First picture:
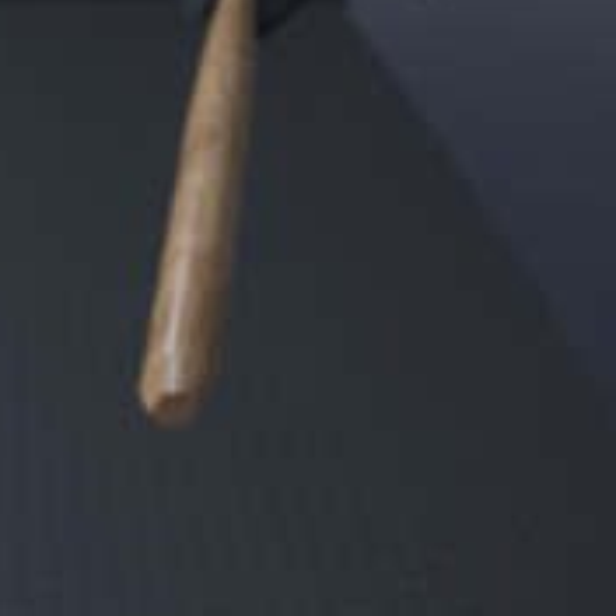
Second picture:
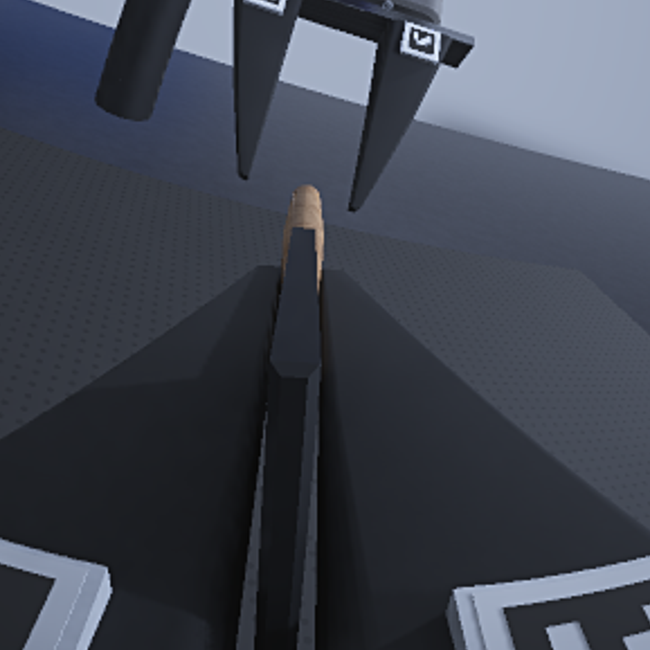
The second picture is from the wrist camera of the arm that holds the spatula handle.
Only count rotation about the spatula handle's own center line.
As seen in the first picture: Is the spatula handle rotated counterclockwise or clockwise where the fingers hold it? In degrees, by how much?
0 degrees

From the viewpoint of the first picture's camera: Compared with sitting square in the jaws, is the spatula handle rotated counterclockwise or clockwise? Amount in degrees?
0 degrees
